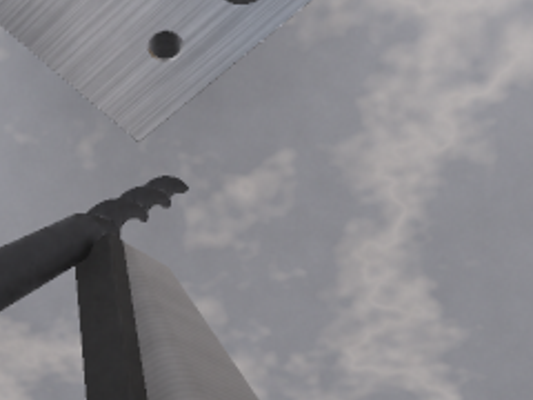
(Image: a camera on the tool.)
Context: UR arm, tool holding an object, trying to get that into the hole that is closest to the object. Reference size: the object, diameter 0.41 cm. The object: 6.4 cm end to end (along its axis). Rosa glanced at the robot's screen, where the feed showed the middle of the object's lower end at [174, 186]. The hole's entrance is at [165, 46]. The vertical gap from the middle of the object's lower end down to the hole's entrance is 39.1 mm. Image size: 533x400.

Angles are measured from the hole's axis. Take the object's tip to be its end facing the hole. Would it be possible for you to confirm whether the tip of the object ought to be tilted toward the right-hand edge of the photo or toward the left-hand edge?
It ought to be tilted toward the left-hand edge.

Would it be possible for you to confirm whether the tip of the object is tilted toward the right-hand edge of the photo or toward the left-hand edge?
It is tilted toward the right-hand edge.

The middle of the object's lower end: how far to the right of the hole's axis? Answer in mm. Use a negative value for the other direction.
-1.5

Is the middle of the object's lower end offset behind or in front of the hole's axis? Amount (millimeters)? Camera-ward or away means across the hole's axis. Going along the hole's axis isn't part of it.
Behind, 1.2 mm

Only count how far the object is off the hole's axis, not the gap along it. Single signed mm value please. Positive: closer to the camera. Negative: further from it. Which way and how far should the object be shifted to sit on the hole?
1.2

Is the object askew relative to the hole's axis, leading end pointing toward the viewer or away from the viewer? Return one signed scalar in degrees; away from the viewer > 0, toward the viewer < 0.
31.2

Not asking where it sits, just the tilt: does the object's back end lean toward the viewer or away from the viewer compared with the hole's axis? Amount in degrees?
Toward, 31.2 degrees
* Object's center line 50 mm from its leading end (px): [17, 269]
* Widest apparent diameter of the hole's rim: 32 px
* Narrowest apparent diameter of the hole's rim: 27 px
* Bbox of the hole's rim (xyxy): [150, 32, 181, 59]
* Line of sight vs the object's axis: 16.3 degrees
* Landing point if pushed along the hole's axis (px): [158, 53]
